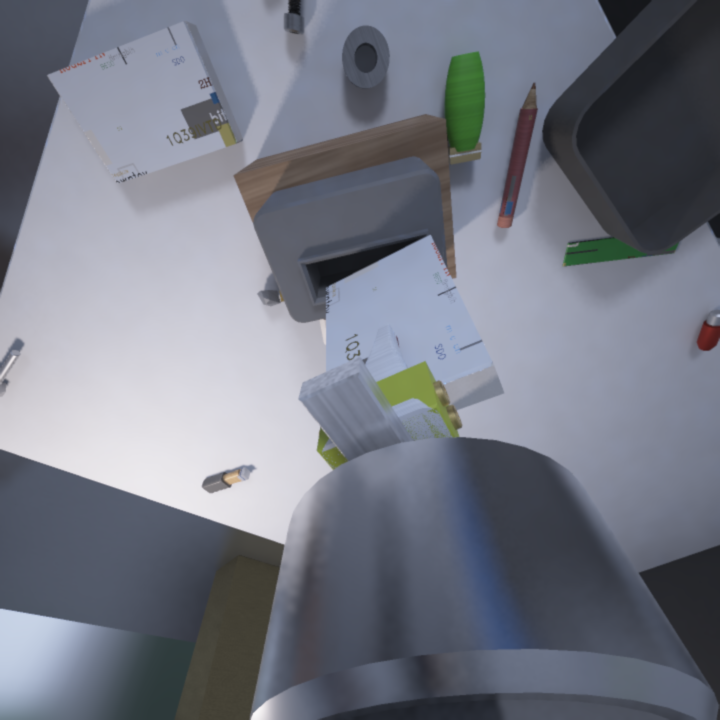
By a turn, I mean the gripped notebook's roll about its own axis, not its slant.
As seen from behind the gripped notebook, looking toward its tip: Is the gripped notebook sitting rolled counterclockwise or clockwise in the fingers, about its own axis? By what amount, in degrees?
0°
